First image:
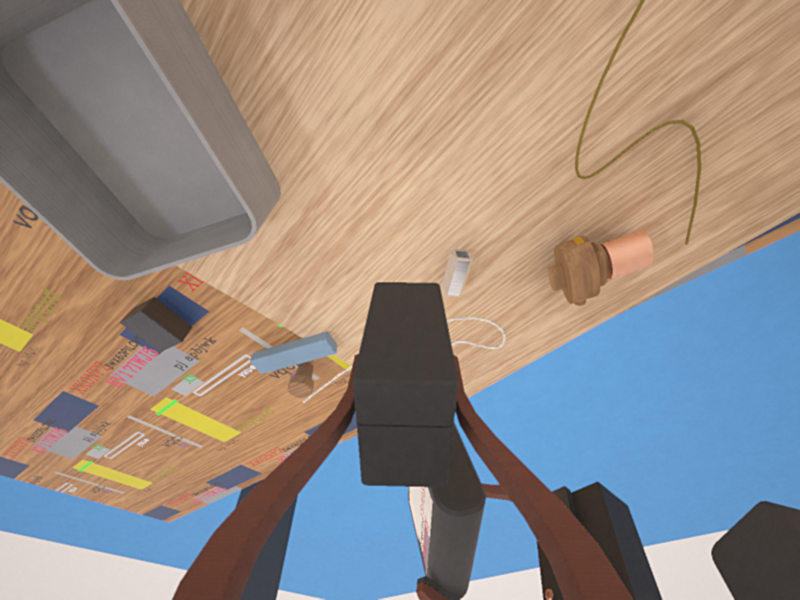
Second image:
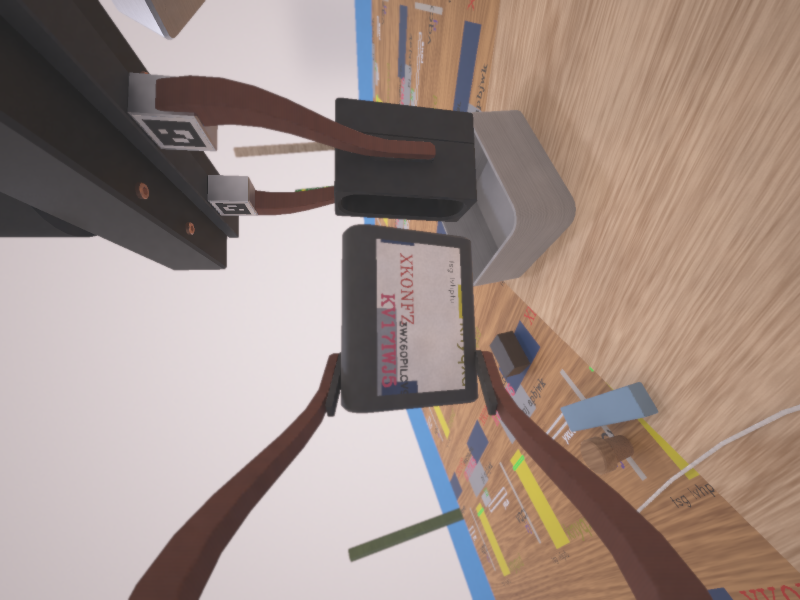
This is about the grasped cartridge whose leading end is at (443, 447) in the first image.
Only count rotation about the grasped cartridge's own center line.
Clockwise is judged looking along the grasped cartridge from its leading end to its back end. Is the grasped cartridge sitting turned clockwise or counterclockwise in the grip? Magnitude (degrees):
Counterclockwise, 25°
